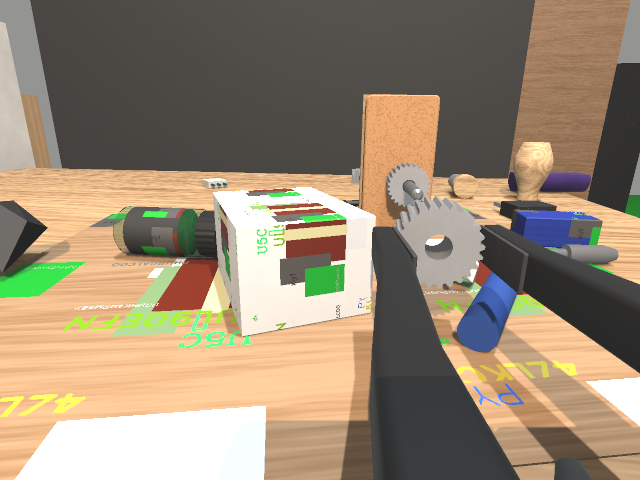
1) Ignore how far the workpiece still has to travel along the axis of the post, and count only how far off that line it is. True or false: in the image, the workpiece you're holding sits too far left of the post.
True

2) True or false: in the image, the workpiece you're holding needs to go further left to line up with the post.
False

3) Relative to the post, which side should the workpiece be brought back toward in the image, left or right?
Right

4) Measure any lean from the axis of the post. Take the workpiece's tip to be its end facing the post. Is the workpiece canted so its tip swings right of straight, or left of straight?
Right
